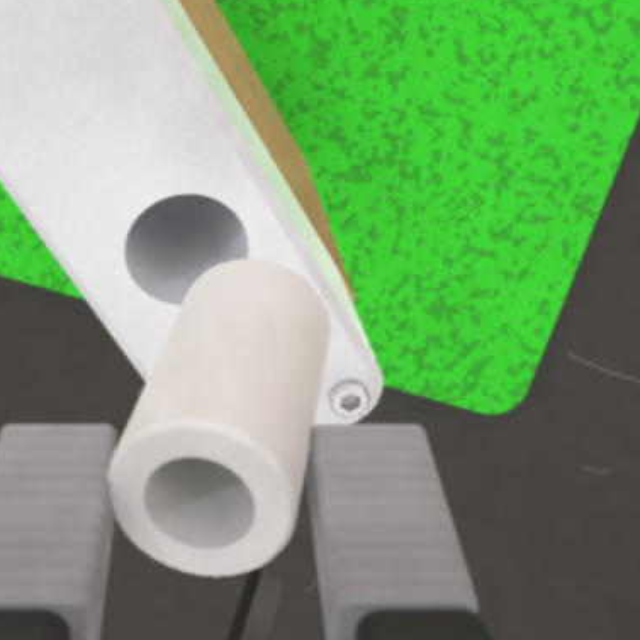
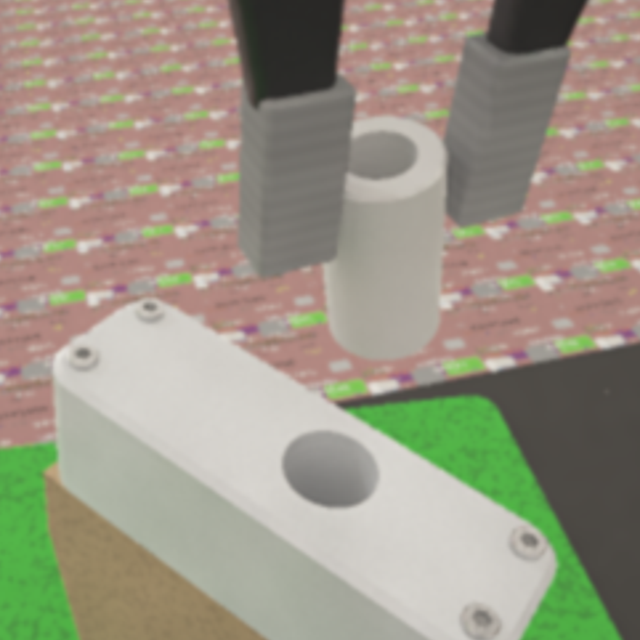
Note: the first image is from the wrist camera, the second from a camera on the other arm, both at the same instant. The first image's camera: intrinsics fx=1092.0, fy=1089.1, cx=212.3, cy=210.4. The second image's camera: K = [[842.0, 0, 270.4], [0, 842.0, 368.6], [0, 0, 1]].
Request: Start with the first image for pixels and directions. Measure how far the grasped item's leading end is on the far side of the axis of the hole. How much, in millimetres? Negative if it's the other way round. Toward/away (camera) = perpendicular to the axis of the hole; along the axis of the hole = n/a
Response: -3.4
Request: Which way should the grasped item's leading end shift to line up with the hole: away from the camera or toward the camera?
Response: Away
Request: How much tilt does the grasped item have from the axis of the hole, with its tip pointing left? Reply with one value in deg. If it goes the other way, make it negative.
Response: -16
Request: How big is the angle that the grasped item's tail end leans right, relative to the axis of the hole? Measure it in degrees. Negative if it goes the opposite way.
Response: -16
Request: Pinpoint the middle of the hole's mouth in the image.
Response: [186, 251]
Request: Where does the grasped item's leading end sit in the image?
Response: [255, 326]
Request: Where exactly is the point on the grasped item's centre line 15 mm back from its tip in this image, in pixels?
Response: [228, 410]
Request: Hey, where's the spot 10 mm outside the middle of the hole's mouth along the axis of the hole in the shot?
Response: [192, 289]
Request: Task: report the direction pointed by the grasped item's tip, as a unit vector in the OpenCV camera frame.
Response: [0.19, -0.41, 0.89]
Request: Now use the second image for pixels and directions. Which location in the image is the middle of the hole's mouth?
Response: [330, 467]
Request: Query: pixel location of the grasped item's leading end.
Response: [383, 317]
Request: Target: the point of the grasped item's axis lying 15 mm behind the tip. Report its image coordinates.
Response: [381, 238]
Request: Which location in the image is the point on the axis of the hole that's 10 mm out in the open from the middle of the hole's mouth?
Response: [343, 425]
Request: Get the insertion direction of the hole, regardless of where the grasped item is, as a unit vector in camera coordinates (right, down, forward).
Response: [-0.14, 0.71, 0.70]
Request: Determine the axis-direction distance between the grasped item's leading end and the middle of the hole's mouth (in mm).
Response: 26.3
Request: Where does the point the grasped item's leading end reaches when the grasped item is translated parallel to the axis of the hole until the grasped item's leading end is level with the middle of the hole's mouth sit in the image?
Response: [346, 439]
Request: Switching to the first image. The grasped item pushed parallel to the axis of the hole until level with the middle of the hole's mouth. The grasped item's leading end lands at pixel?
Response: [228, 217]
